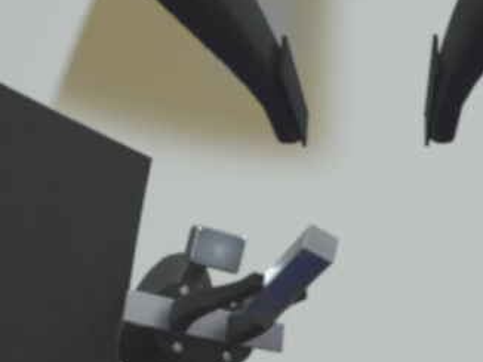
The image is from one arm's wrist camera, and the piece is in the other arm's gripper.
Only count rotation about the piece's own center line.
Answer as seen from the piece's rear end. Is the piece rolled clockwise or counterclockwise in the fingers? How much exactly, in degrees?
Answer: counterclockwise, 17°
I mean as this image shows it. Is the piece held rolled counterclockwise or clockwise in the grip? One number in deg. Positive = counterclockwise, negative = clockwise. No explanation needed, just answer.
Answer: -17
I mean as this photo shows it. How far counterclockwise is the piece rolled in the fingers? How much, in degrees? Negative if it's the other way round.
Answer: -17
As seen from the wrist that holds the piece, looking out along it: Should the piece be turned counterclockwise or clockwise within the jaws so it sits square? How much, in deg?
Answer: clockwise, 17°
